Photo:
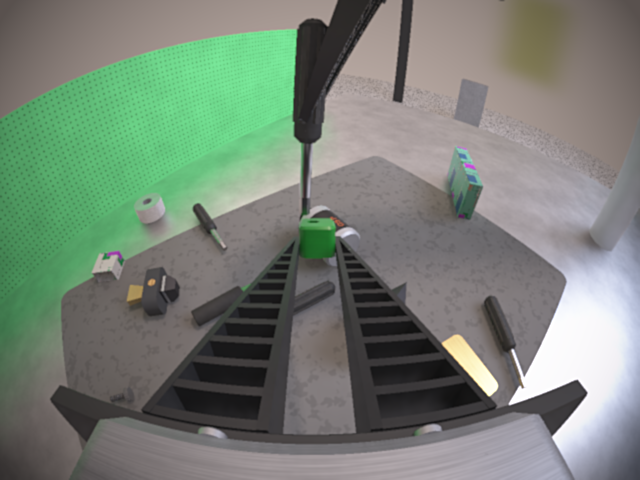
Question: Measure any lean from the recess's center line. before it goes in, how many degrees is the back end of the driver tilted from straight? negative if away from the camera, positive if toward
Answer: +12°
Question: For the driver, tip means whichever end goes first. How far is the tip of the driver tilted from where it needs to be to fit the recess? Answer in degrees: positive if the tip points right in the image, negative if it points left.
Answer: -3°
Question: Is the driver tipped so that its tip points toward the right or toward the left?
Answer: Its tip points toward the left.
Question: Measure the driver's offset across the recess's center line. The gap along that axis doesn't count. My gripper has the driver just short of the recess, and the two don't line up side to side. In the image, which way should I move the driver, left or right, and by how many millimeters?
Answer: Right, 4.5 mm
